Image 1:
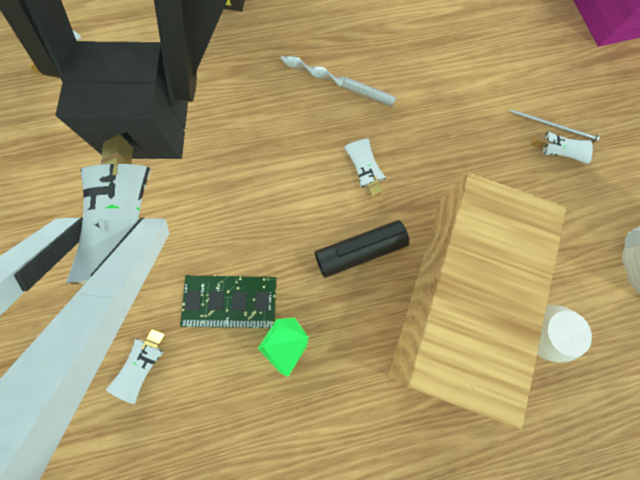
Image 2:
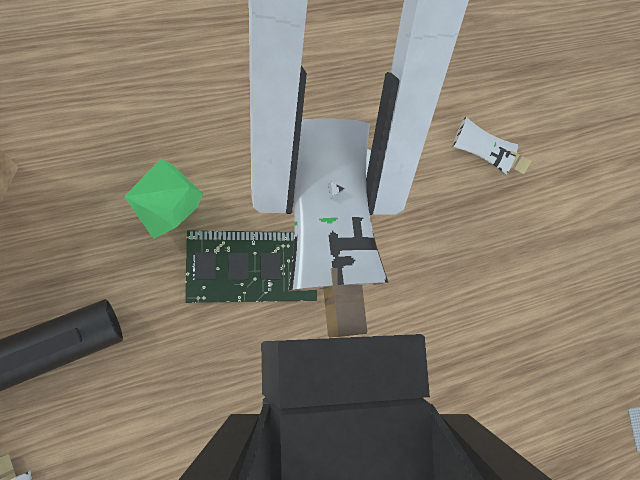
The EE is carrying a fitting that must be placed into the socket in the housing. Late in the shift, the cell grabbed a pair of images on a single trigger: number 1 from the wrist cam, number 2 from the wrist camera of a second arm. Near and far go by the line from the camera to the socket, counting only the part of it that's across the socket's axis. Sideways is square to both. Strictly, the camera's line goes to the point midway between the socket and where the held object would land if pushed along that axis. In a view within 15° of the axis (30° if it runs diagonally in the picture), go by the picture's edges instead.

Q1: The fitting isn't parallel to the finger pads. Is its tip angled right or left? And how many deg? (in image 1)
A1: left, 3°
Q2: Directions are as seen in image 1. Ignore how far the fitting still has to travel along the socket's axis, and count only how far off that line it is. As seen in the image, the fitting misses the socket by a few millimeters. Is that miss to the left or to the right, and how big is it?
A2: To the left, 1.5 mm
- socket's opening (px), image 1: [125, 140]
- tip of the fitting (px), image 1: [118, 141]
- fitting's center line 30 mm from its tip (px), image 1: [108, 244]
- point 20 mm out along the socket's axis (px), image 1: [115, 207]
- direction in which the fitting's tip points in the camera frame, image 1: [-0.05, -0.96, 0.26]
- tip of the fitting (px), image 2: [344, 336]
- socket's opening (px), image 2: [335, 337]
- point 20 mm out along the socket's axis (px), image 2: [329, 227]
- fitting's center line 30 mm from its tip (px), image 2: [328, 173]
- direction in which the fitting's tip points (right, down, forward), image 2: [0.10, 0.98, -0.18]
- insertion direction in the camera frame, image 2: [0.05, 0.98, -0.19]
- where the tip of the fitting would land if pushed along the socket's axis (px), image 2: [344, 337]
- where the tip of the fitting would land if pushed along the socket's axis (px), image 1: [119, 140]
